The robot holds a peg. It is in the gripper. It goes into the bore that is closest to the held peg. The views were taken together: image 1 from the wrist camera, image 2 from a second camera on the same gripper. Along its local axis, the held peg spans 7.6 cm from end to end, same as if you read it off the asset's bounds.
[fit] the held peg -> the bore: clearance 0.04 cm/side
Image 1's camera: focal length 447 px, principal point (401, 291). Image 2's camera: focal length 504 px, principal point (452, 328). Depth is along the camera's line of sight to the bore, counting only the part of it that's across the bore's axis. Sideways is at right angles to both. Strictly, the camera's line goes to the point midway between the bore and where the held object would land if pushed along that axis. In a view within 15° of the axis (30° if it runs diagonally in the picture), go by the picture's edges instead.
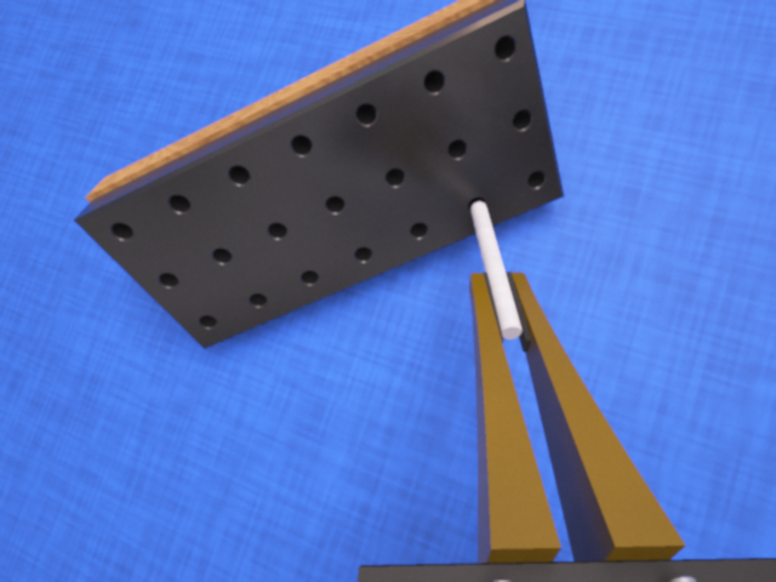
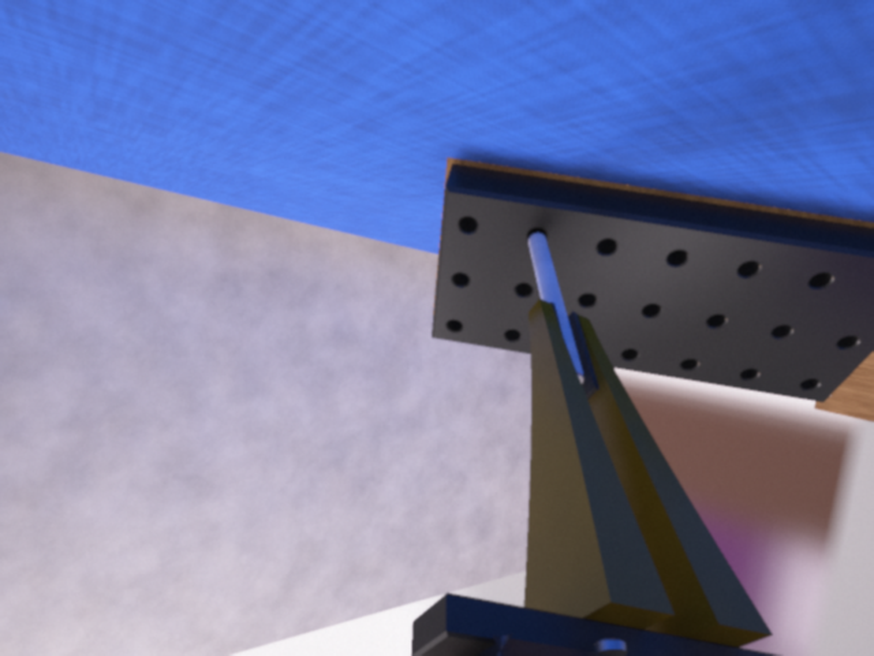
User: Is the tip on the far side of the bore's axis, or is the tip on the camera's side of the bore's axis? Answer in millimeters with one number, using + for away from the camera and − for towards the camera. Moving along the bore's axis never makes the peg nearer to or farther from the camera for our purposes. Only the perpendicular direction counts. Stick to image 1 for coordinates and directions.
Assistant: -0.1
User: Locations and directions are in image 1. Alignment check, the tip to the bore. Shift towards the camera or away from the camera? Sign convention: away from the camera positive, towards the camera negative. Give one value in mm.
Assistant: 0.1
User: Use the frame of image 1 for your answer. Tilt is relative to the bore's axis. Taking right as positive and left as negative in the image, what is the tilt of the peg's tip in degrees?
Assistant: 9°
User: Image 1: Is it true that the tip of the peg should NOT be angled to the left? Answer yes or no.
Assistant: no
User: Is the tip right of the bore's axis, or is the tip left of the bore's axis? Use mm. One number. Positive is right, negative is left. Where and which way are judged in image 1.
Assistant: 0.1
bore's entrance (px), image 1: (476, 206)
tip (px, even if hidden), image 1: (478, 208)
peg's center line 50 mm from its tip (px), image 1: (497, 280)
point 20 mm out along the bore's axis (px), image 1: (489, 227)
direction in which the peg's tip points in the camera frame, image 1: [-0.01, -0.67, 0.75]
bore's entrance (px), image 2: (537, 236)
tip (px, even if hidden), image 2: (536, 240)
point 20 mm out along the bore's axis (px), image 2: (536, 265)
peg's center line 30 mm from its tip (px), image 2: (548, 285)
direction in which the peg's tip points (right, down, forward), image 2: [-0.01, -0.67, 0.75]
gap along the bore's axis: 2.6 mm
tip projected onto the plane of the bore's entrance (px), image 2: (536, 236)
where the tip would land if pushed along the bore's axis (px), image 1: (476, 205)
